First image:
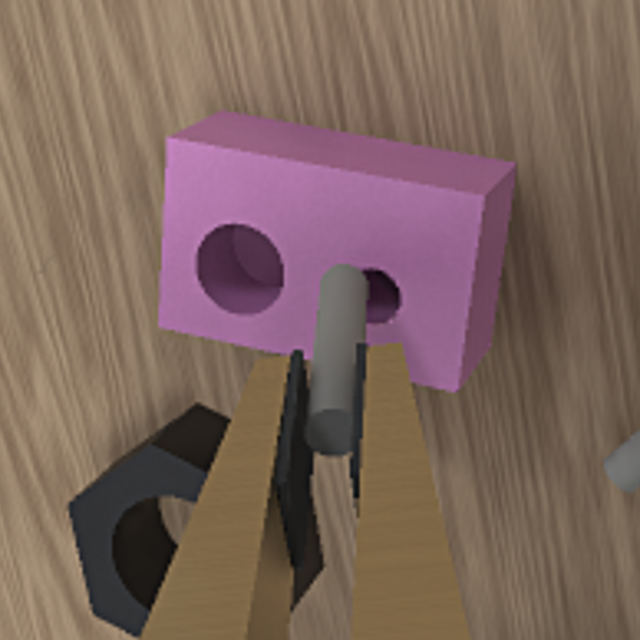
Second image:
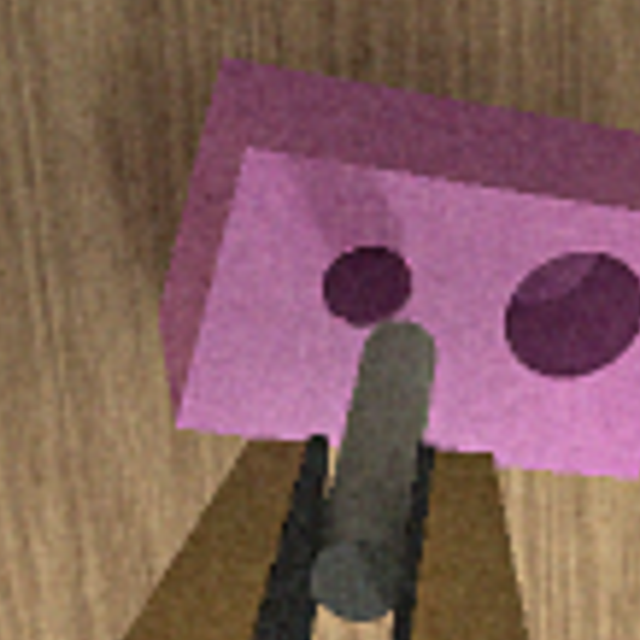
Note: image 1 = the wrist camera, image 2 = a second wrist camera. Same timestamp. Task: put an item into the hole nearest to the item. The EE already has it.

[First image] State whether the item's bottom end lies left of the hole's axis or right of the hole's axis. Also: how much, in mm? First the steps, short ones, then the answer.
Tip at x=343, y=285, hole at x=372, y=297
Gap along the axis ≈ 6.4 mm
Pushed straight in, it lands at x=357, y=273
Its miss has a component of 15.9 px left
Scale that way ≈ 6.2 px/mm
Offset = 15.9 / 6.2 = 2.6 mm
Answer: Left, 2.6 mm

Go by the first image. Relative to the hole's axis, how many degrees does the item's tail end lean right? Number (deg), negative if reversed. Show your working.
Tip at x=343, y=285
30 mm back along its center line: x=336, y=379
If it were straight, that would be at x=272, y=350
The difference has a component of 60.9 px right
At about 7.08 px/mm, that's 60.9 / 7.08 = 8.6 mm
Its tail end leans asin(8.6 / 30) = 17° that way, so its tip points left
Answer: 17

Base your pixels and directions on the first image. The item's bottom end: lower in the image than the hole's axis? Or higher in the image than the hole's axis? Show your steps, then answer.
Tip at x=343, y=285, hole at x=372, y=297
Gap along the axis ≈ 6.4 mm
Pushed straight in, it lands at x=357, y=273
Its miss has a component of 22.2 px up in the image
Scale that way ≈ 6.19 px/mm
Offset = 22.2 / 6.19 = 3.6 mm
Answer: Higher

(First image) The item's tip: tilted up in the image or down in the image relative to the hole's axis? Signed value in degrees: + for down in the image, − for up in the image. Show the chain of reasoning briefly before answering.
Tip at x=343, y=285
30 mm back along its center line: x=336, y=379
If it were straight, that would be at x=272, y=350
The difference has a component of 24.9 px down in the image
At about 7.0 px/mm, that's 24.9 / 7.0 = 3.6 mm
Its tail end leans asin(3.6 / 30) = 7° that way, so its tip points up in the image
Answer: -7
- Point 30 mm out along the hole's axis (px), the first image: x=307, y=362
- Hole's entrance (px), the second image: x=367, y=287
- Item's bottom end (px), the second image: x=399, y=353
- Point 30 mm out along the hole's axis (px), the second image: x=432, y=461
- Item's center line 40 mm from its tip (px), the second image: x=362, y=553
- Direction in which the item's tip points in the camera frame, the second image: [-0.01, -0.20, 0.98]
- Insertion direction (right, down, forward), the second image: [-0.27, -0.36, 0.89]
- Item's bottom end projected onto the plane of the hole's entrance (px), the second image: x=387, y=319
